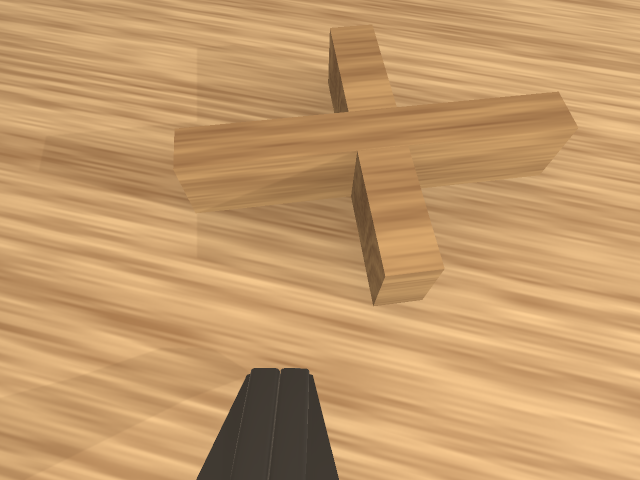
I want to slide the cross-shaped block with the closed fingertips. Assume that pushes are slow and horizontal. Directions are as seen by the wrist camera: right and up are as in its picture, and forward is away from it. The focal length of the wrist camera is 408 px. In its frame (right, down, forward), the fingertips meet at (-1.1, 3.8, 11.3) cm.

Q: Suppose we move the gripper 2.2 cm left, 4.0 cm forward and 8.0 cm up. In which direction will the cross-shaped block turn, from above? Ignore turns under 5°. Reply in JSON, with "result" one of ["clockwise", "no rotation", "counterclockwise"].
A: {"result": "clockwise"}
